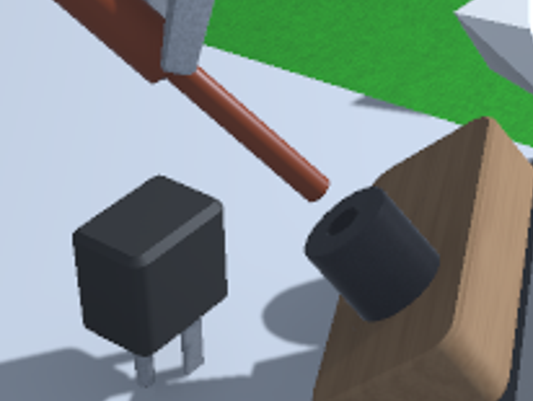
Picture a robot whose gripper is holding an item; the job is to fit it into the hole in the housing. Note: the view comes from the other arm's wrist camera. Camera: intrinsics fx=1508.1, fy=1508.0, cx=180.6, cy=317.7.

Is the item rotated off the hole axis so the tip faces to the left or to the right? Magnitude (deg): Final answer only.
Right, 7°

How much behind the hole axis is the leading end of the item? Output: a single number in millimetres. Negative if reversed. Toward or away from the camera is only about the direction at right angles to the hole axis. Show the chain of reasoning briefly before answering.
Tip at (320, 192), hole at (342, 221)
Gap along the axis ≈ 7.3 mm
Pushed straight in, it lands at (343, 217)
Its miss has a component of 2.1 px away from the viewer
Scale that way ≈ 1.82 px/mm
Offset = 2.1 / 1.82 = 1.2 mm
Answer: 1.2

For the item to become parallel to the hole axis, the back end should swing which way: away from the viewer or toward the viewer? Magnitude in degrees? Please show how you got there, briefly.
If it were straight, the item would be seen about 70° from end-on
It's seen about 69° from end-on
Its back end leans 70 - 69 = 1° toward the viewer, so its tip points away from the viewer
Answer: Away, 1°

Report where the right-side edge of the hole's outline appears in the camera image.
(357, 208)

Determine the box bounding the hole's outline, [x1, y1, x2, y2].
[326, 207, 358, 235]

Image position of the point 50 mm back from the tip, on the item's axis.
(133, 29)

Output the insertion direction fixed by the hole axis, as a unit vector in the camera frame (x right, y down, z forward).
[0.65, 0.68, 0.34]

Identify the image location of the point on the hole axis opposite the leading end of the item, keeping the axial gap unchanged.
(319, 195)
